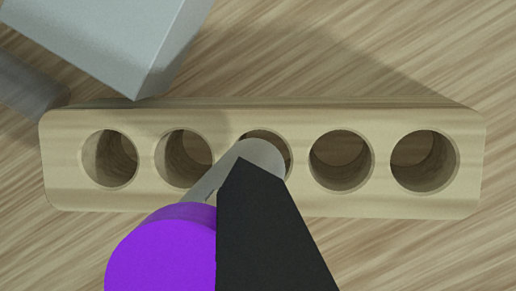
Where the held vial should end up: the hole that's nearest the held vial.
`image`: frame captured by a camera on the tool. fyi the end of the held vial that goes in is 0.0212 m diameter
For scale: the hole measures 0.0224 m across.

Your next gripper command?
It's lined up and straight, so slide it straight in.
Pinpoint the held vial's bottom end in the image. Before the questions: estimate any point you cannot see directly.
(254, 168)
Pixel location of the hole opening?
(259, 160)
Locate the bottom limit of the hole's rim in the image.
(259, 190)
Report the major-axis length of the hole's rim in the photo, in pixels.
62 px
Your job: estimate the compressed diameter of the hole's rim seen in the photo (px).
60 px
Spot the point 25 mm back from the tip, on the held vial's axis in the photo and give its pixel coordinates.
(244, 185)
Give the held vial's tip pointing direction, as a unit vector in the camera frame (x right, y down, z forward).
[0.15, -0.26, 0.96]
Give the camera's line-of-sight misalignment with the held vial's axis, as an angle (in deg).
13.2°
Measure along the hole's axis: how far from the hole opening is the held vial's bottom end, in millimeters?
Hard to tell from nearly end-on: about 0 to 22 mm. A side view would settle it.
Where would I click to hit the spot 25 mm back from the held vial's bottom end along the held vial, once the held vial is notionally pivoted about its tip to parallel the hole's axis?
(244, 186)
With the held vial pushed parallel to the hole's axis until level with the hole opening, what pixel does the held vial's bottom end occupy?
(259, 159)
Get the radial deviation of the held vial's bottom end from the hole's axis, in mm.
0.5 mm
